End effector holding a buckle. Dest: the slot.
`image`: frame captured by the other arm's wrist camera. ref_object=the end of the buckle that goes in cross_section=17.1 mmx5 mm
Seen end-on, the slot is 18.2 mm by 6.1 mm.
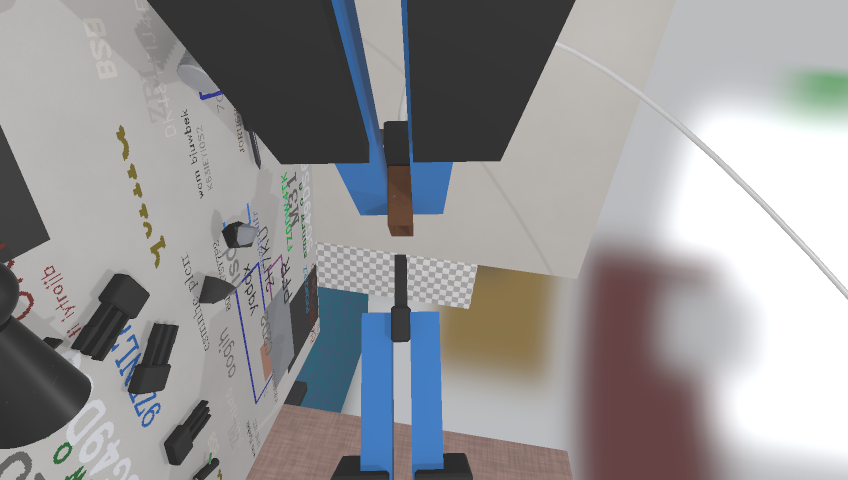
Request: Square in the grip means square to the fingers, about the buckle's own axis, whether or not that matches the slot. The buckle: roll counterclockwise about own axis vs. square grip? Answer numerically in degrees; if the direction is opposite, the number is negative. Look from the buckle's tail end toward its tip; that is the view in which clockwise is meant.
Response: 0
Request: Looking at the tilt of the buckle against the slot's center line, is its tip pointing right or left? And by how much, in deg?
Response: 0 degrees
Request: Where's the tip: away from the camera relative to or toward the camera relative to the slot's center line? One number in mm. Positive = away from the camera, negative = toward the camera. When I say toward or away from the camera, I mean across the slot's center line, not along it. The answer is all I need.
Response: 23.9
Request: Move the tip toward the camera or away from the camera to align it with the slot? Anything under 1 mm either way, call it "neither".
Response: toward
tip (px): [400, 257]
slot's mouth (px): [401, 231]
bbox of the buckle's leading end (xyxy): [394, 254, 406, 259]
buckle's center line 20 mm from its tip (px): [401, 301]
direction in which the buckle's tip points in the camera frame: [-0.02, -0.98, 0.19]
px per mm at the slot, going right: 2.5
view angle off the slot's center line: 78 degrees
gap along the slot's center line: 6.8 mm
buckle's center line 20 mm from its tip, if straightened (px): [401, 301]
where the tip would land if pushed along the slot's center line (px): [400, 242]
